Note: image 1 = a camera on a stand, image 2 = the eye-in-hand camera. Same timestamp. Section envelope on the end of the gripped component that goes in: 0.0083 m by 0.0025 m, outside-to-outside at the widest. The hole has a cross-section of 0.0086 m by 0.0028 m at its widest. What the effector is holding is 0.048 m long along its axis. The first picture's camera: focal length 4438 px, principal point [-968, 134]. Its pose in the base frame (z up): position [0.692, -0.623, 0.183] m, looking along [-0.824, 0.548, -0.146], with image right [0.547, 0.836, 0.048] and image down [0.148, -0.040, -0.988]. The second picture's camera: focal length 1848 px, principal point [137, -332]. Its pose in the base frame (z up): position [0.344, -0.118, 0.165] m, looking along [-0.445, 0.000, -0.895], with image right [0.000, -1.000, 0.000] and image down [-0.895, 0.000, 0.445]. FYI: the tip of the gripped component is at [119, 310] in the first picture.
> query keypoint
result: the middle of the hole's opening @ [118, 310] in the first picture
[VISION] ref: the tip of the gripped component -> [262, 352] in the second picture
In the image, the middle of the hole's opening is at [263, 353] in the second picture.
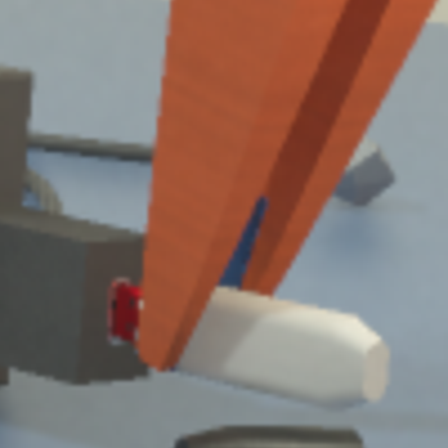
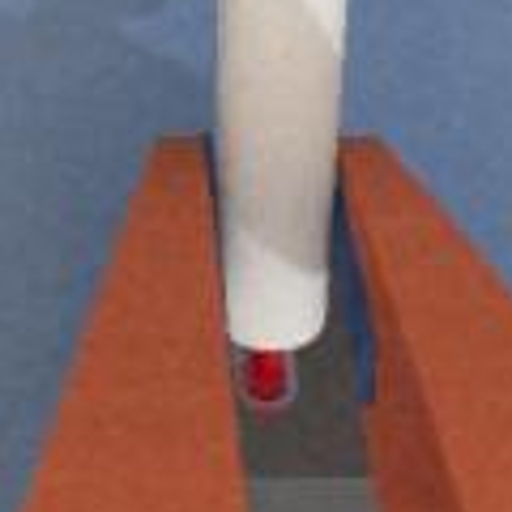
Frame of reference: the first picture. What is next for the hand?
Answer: It's lined up and straight, so slide it straight in.
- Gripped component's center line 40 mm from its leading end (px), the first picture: [331, 360]
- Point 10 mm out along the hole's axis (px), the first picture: [169, 323]
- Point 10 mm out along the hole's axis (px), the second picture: [268, 248]
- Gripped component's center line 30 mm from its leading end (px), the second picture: [279, 15]
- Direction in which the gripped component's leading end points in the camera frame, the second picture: [0.00, 0.89, 0.45]
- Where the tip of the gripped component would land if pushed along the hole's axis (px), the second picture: [262, 353]
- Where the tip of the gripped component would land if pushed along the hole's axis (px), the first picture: [118, 310]
